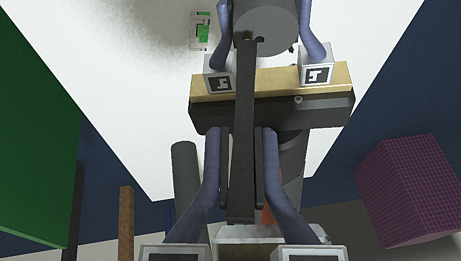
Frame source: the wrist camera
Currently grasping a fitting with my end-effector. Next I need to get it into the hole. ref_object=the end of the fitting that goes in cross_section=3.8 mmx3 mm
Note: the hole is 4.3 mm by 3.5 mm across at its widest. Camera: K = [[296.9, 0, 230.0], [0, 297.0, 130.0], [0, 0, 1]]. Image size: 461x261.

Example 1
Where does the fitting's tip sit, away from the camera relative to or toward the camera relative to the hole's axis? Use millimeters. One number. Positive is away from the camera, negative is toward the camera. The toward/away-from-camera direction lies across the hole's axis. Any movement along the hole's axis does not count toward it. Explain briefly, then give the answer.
Tip at (247, 35), hole at (259, 40)
Gap along the axis ≈ 2.2 mm
Pushed straight in, it lands at (247, 32)
Its miss has a component of 8.8 px toward the camera
Scale that way ≈ 1.83 px/mm
Offset = 8.8 / 1.83 = 4.8 mm
Answer: -4.8
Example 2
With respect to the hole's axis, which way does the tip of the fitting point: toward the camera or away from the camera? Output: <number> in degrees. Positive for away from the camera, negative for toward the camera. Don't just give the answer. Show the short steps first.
If it were straight, the fitting would be seen about 42° from end-on
It's seen about 41° from end-on
Its tail end leans 42 - 41 = 1° toward the camera, so its tip points away from the camera
Answer: 1
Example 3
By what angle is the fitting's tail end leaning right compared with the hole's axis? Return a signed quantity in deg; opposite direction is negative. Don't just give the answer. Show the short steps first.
Tip at (247, 35)
50 mm back along its center line: (243, 141)
If it were straight, that would be at (250, 142)
The difference has a component of 6.4 px left
At about 3.05 px/mm, that's 6.4 / 3.05 = 2.1 mm
Its tail end leans asin(2.1 / 50) = 2° that way, so its tip points right
Answer: -2
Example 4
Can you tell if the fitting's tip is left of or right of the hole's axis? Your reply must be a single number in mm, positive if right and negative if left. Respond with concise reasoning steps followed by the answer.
Tip at (247, 35), hole at (259, 40)
Gap along the axis ≈ 2.2 mm
Pushed straight in, it lands at (247, 32)
Its miss has a component of 11.9 px left
Scale that way ≈ 2.37 px/mm
Offset = 11.9 / 2.37 = 5.0 mm
Answer: -5.0
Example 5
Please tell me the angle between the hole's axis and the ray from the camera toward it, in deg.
43°
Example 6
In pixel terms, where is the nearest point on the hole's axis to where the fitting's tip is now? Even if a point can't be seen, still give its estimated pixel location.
(259, 43)
